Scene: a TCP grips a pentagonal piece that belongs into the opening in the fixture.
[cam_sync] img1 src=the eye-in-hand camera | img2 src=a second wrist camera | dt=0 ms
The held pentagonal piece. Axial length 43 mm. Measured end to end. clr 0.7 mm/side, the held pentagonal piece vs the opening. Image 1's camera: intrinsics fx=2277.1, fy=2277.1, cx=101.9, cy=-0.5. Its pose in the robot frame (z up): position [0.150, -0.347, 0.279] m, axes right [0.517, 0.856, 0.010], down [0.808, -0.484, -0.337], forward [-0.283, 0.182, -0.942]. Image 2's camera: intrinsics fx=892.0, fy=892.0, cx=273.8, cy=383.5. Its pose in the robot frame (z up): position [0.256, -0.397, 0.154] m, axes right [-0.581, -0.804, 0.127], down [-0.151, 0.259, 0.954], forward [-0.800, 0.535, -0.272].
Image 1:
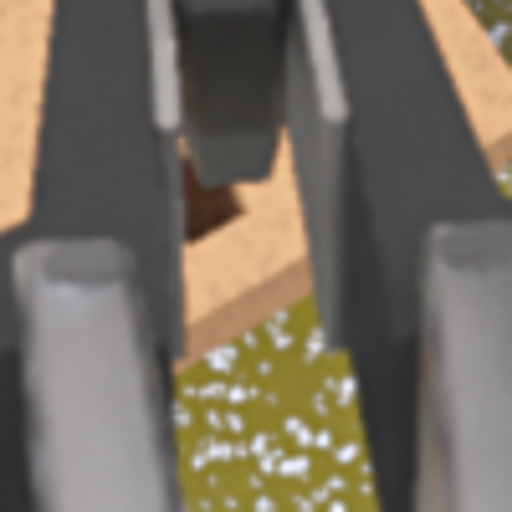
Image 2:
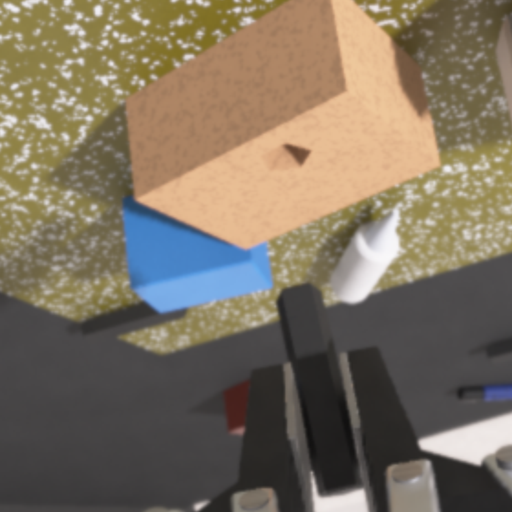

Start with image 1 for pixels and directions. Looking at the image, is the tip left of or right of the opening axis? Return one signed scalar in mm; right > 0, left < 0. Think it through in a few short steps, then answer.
Tip at [233, 140], opening at [194, 189]
Gap along the axis ≈ 33.3 mm
Pushed straight in, it lands at [212, 231]
Its miss has a component of 16.9 px right
Scale that way ≈ 9.79 px/mm
Offset = 16.9 / 9.79 = 1.7 mm
Answer: 1.7

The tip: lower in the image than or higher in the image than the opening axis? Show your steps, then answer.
Tip at [233, 140], opening at [194, 189]
Gap along the axis ≈ 33.3 mm
Pushed straight in, it lands at [212, 231]
Its miss has a component of 41.9 px down in the image
Scale that way ≈ 9.53 px/mm
Offset = 41.9 / 9.53 = 4.4 mm
Answer: lower

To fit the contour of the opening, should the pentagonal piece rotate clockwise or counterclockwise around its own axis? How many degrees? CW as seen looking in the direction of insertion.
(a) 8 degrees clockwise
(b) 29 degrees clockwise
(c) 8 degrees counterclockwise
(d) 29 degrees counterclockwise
d

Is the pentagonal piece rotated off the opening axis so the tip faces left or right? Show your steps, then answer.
Tip at [233, 140]
30 mm back along its center line: [229, 23]
If it were straight, that would be at [258, 29]
The difference has a component of 28.6 px left
At about 13.22 px/mm, that's 28.6 / 13.22 = 2.2 mm
Its tail end leans asin(2.2 / 30) = 4° that way, so its tip points right
Answer: right
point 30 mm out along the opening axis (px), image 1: [210, 103]
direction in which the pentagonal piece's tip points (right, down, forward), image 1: [0.06, 0.35, 0.93]
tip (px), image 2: [297, 291]
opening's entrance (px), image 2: [285, 157]
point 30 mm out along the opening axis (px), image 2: [304, 283]
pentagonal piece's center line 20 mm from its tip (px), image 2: [317, 383]
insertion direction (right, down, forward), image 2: [-0.13, -0.95, 0.27]
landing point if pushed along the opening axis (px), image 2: [276, 148]
